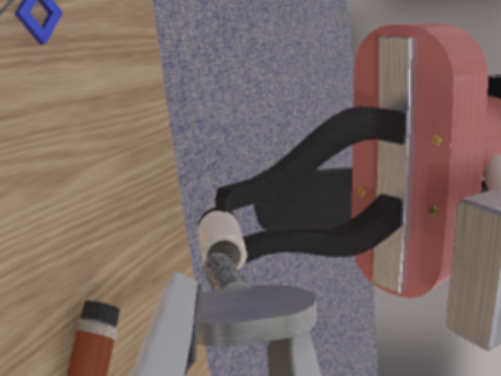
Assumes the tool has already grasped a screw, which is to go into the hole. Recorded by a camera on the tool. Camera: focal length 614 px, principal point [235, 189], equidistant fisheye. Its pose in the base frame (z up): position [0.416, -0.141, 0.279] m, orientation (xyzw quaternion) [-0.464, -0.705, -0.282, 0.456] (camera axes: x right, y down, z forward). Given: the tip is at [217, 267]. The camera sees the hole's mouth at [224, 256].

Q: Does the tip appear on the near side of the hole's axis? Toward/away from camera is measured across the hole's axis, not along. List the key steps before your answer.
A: Tip at [217, 267], hole at [224, 256]
Gap along the axis ≈ 1.0 mm
Pushed straight in, it lands at [217, 266]
Its miss has a component of 8.8 px to the far side
Scale that way ≈ 2.85 px/mm
Offset = 8.8 / 2.85 = 3.1 mm
Final answer: No

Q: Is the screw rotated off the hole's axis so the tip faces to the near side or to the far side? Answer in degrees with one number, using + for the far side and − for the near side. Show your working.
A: Tip at [217, 267]
50 mm back along its center line: [252, 322]
If it were straight, that would be at [231, 351]
The difference has a component of 22.8 px to the near side
At about 3.48 px/mm, that's 22.8 / 3.48 = 6.6 mm
Its back end leans asin(6.6 / 50) = 8° that way, so its tip points to the far side
Final answer: 8

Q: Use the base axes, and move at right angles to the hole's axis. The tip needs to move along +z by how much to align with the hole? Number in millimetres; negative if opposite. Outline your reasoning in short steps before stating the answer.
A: Move right ≈ 2.7 mm, along [-0.33, 0.36, 0.88]
Move to the far side ≈ -3.1 mm, along [0.72, 0.70, -0.02]
z: 2.7 × 0.88 + -3.1 × -0.02 = 2.4 mm
Final answer: 2.4

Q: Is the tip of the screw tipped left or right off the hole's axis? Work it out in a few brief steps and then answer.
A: Tip at [217, 267]
50 mm back along its center line: [252, 322]
If it were straight, that would be at [231, 351]
The difference has a component of 25.3 px right
At about 4.11 px/mm, that's 25.3 / 4.11 = 6.2 mm
Its back end leans asin(6.2 / 50) = 7° that way, so its tip points left
Final answer: Left

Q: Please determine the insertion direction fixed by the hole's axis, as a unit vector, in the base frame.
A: [-0.62, 0.62, -0.48]

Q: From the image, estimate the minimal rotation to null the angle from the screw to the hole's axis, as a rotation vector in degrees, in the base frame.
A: [3, 8, 7]

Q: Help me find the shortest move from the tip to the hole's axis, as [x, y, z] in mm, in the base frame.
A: [-3.1, -1.2, 2.4]
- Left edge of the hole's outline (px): [207, 259]
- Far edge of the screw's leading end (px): [220, 281]
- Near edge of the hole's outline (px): [221, 240]
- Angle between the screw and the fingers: 20 deg
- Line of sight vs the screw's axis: 18 deg
